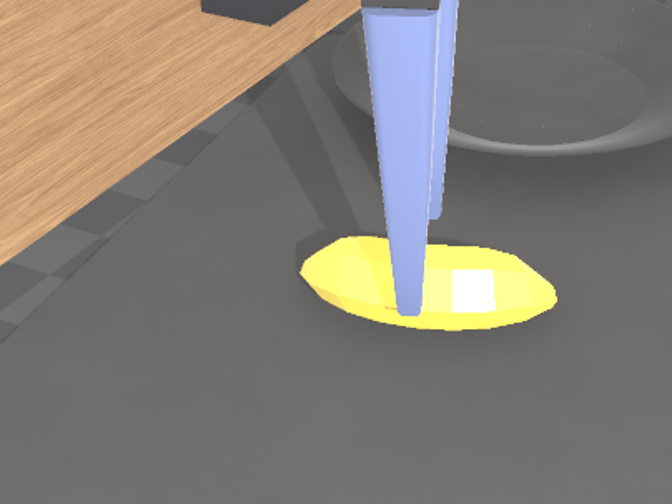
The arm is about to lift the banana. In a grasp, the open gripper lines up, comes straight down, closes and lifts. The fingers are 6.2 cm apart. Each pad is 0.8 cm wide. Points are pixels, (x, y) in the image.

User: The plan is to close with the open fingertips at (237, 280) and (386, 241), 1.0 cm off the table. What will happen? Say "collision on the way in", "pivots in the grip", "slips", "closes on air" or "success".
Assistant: slips
